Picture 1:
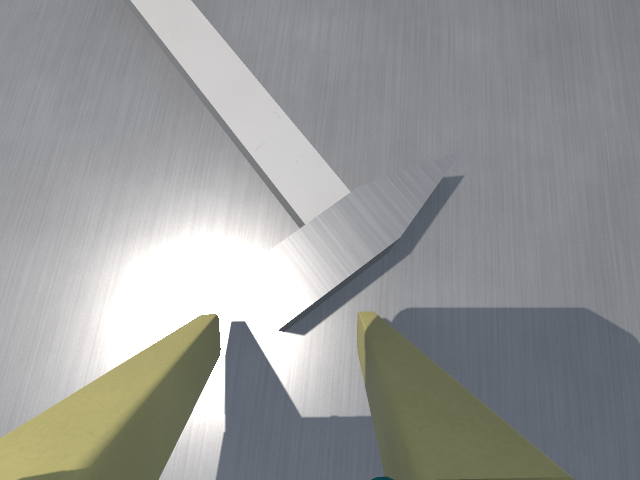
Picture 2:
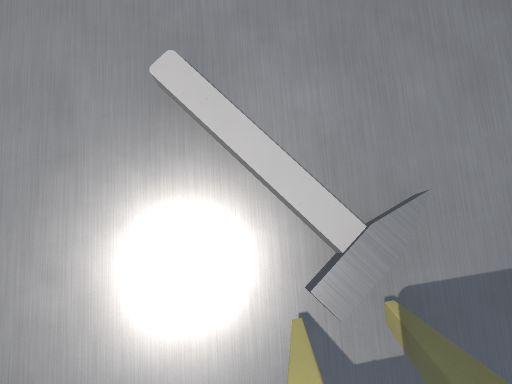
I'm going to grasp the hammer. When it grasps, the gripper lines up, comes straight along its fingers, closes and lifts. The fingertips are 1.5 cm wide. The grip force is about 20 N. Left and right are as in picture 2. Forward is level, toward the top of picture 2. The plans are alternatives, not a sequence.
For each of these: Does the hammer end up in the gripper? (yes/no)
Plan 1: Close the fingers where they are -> no
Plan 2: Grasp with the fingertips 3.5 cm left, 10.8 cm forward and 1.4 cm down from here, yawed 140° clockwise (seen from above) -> no
